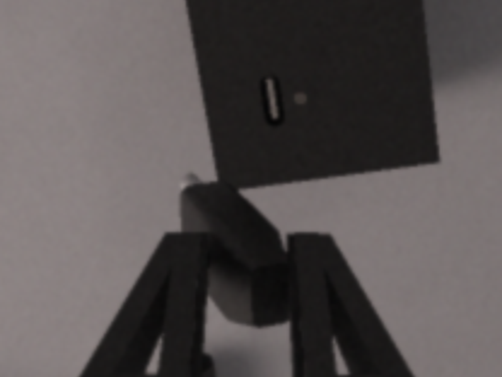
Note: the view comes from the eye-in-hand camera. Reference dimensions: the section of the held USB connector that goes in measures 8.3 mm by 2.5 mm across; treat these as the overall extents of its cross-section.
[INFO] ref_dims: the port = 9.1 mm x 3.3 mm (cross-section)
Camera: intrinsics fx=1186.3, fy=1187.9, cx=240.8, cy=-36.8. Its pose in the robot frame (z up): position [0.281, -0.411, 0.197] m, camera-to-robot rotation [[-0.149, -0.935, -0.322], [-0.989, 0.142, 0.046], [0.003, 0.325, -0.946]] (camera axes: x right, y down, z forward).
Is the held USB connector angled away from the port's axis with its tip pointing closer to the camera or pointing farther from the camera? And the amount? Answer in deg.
Farther, 11.0°
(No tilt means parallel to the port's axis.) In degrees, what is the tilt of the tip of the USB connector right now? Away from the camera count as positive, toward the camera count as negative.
+11.0°
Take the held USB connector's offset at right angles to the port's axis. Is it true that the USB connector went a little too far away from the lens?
No
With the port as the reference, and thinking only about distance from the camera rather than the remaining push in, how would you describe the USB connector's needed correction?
Further from the camera
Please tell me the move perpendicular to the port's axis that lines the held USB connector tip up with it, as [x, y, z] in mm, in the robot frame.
[-5.0, -10.9, 0.0]
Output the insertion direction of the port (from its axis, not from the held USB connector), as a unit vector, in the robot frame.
[0.00, 0.00, -1.00]
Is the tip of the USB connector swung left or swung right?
It's swung left.
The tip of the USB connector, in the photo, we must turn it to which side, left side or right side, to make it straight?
right
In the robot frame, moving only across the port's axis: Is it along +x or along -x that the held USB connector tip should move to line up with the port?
-x
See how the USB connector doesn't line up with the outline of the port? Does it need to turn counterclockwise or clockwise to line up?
counterclockwise
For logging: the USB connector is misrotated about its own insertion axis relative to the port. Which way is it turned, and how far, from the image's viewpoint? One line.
clockwise 8.7 degrees
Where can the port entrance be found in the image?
(272, 101)
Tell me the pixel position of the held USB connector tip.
(190, 203)
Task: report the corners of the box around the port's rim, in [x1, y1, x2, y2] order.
[259, 75, 285, 126]
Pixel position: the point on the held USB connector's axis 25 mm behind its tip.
(255, 278)
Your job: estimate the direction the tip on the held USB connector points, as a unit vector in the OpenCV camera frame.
[-0.32, -0.13, 0.94]
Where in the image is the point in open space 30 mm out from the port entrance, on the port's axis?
(278, 198)
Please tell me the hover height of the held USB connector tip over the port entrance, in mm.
36.9 mm
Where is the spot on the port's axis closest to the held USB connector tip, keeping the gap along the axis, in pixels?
(280, 226)
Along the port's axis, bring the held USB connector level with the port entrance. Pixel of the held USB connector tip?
(198, 82)
